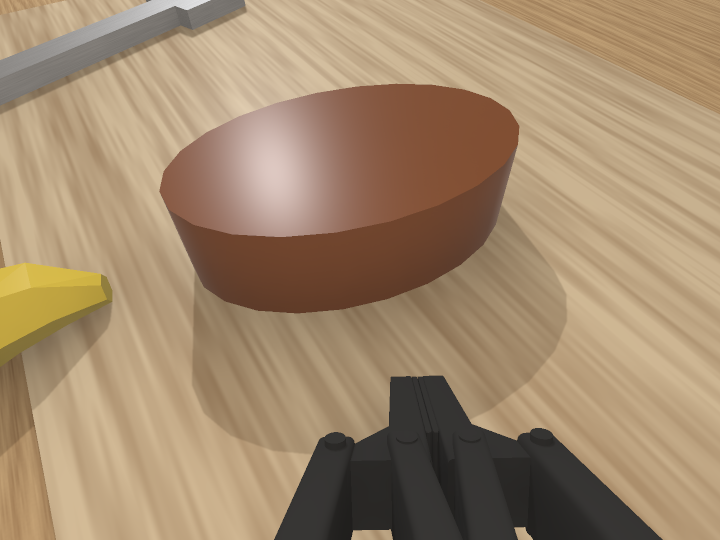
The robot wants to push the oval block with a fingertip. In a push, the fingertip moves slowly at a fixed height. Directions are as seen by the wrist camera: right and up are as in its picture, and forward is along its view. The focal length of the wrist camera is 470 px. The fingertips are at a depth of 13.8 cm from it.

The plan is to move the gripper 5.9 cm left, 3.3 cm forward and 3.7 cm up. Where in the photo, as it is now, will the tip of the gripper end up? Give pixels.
[244, 275]

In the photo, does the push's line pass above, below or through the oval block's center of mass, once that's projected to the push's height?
Below it

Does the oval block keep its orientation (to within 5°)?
No.

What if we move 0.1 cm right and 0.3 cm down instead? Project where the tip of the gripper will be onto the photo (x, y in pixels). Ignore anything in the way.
[420, 412]

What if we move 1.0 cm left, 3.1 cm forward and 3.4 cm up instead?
[378, 282]

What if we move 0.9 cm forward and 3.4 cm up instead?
[413, 285]

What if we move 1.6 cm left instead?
[361, 401]
